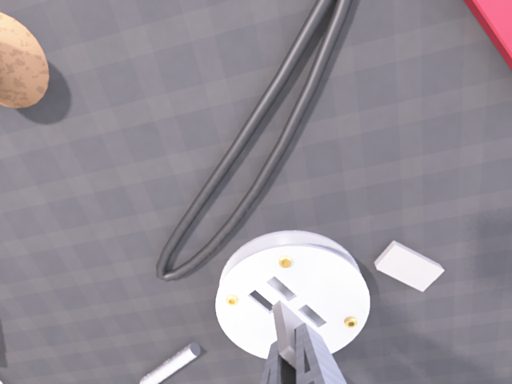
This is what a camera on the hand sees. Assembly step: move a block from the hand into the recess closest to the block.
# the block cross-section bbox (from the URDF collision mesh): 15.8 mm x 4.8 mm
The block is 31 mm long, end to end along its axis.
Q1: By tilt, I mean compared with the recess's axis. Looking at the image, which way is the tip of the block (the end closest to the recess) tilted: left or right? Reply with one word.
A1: left
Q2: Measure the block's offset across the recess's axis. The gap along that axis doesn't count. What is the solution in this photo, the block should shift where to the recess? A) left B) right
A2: A
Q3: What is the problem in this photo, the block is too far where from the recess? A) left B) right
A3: B
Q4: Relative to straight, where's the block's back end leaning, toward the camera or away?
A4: It's leaning toward the camera.
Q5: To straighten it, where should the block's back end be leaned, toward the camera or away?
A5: It should be leaned away from the camera.
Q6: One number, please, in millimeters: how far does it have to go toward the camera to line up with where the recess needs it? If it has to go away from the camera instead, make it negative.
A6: +2.7 mm
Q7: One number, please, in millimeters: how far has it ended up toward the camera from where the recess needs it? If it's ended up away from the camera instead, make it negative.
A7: -2.7 mm
